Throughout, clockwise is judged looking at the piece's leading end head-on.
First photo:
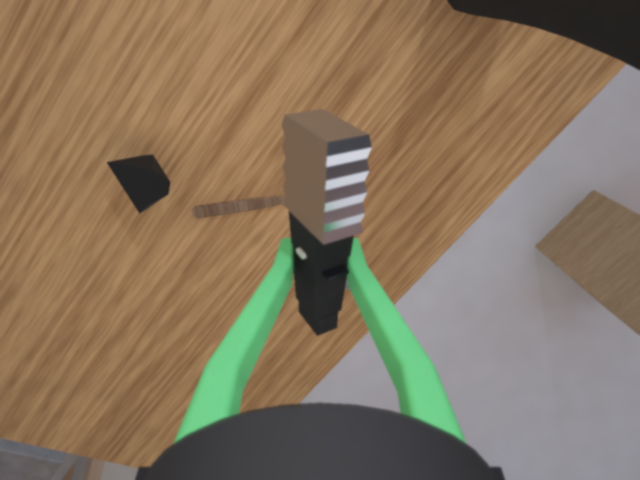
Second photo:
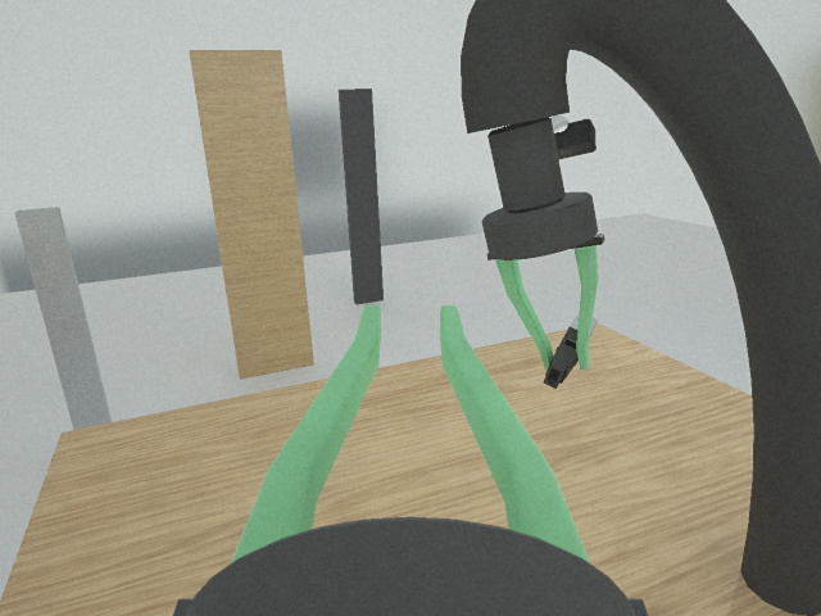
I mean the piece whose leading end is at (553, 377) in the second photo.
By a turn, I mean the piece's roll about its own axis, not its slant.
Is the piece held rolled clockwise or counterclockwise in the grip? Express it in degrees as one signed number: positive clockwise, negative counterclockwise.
30
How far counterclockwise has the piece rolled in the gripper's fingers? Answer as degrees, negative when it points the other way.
-30
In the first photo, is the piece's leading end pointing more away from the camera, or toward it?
Away
